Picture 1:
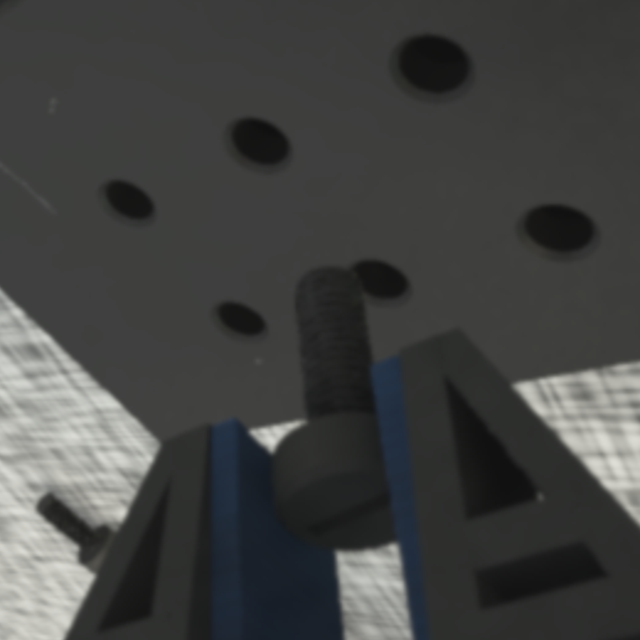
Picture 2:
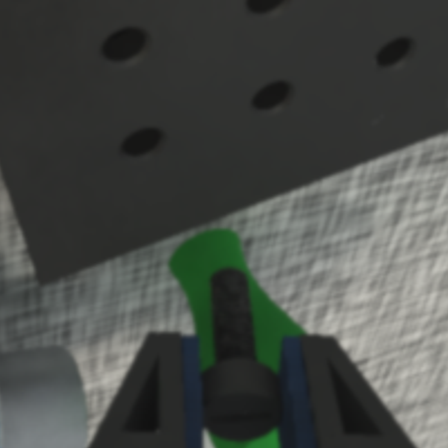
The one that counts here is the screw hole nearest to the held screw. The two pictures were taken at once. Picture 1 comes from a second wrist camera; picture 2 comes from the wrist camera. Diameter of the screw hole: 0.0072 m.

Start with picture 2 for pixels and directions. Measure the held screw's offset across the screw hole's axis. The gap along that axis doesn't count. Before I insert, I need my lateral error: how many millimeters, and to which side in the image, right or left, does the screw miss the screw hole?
3.7 mm, right
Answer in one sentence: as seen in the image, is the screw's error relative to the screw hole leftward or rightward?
Its error is rightward.
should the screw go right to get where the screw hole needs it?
no
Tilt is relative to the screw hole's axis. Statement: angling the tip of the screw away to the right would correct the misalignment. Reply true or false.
false
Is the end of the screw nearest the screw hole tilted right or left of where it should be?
right
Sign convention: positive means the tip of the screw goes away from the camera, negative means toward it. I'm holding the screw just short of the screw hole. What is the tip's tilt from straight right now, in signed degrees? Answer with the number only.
14.3
